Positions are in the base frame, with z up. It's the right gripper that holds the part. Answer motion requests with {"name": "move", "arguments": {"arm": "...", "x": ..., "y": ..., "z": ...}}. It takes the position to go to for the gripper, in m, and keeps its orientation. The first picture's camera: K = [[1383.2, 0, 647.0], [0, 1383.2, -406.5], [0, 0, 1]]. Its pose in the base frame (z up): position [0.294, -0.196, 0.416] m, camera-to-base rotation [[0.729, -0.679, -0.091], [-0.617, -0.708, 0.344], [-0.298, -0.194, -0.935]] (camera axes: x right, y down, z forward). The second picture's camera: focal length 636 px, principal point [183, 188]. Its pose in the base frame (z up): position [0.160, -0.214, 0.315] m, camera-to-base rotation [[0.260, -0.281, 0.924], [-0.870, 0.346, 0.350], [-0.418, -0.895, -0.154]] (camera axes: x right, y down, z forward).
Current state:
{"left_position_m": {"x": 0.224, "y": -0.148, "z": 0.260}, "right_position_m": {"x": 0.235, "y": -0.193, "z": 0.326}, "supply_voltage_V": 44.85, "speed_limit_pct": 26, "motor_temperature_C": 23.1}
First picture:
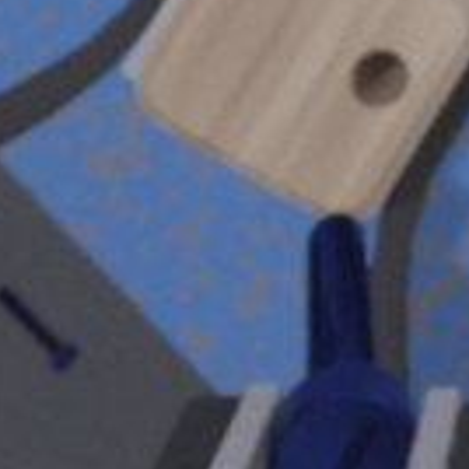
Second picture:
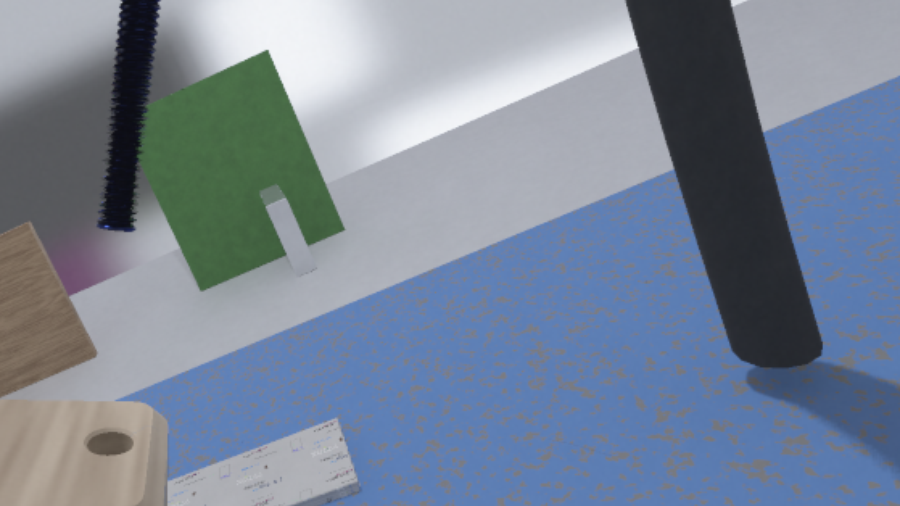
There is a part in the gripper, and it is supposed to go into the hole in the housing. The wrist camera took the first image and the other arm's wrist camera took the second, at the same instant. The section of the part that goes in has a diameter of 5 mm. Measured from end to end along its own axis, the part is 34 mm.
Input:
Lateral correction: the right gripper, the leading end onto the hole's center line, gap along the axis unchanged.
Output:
{"name": "move", "arguments": {"arm": "right", "x": 0.238, "y": -0.191, "z": 0.326}}
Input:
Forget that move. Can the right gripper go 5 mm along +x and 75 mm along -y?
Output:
{"name": "move", "arguments": {"arm": "right", "x": 0.240, "y": -0.268, "z": 0.326}}
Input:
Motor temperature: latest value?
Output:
23.1 C
